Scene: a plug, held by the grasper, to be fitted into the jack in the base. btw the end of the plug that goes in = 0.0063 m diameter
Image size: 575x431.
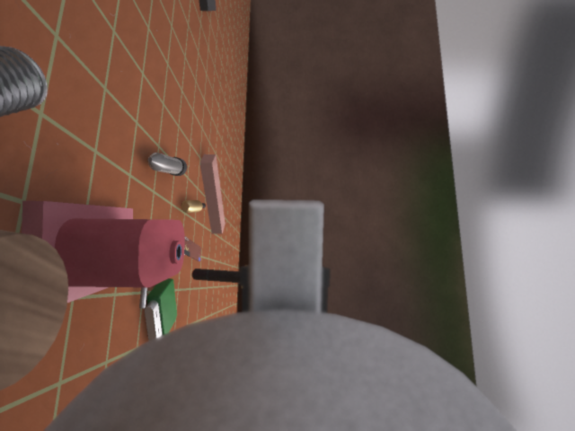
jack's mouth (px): [178, 252]
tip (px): [193, 273]
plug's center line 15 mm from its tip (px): [218, 275]
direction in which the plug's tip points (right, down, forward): [-0.98, -0.03, 0.17]
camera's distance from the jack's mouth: 18.8 cm
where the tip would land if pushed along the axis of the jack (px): [177, 273]
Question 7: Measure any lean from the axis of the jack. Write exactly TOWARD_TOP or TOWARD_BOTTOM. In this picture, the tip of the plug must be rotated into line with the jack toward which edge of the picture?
TOWARD_BOTTOM
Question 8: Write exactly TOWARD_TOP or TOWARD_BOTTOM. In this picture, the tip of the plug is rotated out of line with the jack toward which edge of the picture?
TOWARD_TOP
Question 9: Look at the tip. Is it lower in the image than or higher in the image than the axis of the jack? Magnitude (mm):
lower, 12 mm
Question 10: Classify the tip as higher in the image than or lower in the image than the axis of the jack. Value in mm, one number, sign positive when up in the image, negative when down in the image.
-12
